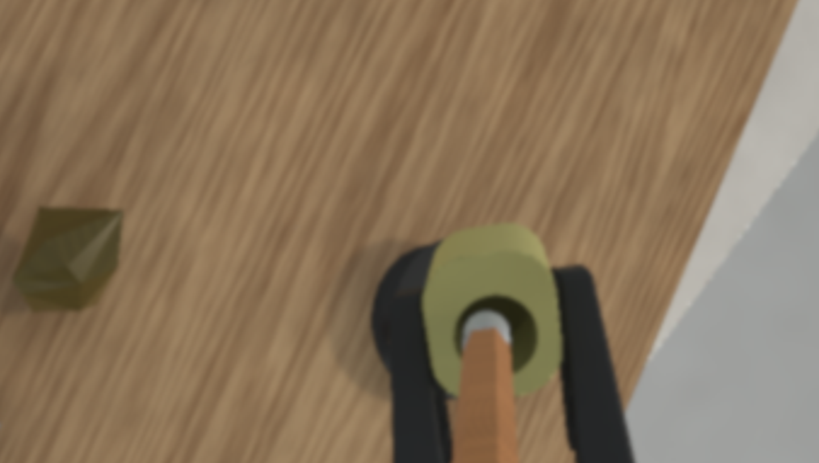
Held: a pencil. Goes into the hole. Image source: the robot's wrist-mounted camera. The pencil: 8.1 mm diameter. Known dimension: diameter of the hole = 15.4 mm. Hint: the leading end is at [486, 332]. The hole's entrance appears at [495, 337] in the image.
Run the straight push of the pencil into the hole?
Yes. It's lined up and straight, so guide it straight in.
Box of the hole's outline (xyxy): [453, 294, 538, 378]
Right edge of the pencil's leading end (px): [503, 332]
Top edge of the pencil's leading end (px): [487, 315]
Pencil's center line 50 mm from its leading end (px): [485, 420]
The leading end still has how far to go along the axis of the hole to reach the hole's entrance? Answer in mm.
Can't tell exactly from nearly end-on: about 0 to 6 mm. A side view would help.
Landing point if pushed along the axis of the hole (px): [486, 332]
